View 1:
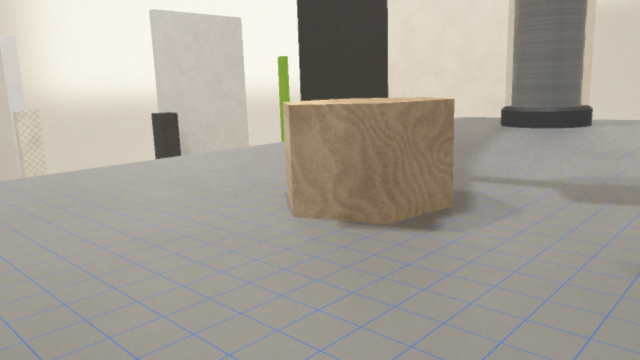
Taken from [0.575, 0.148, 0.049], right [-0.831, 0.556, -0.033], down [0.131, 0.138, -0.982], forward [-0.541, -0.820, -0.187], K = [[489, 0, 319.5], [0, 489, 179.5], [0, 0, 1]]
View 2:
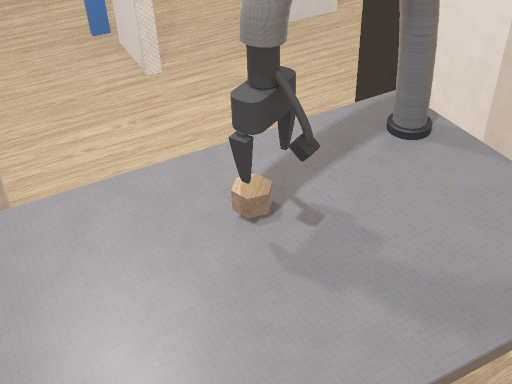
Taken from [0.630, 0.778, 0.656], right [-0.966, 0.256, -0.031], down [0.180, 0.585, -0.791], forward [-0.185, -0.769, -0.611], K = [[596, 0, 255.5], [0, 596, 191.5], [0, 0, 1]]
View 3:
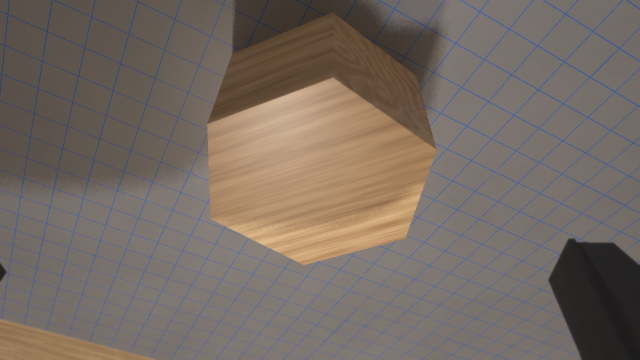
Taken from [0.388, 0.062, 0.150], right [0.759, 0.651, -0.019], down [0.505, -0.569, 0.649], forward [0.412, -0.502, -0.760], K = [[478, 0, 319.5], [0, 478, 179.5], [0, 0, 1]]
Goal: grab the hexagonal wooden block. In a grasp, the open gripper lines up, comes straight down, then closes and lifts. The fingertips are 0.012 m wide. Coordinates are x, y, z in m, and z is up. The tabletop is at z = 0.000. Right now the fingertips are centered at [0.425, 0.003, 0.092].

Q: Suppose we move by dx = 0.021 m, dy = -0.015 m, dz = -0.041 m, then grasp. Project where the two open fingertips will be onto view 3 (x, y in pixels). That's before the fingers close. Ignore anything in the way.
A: [132, 201] and [501, 205]

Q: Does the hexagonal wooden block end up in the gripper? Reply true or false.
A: false
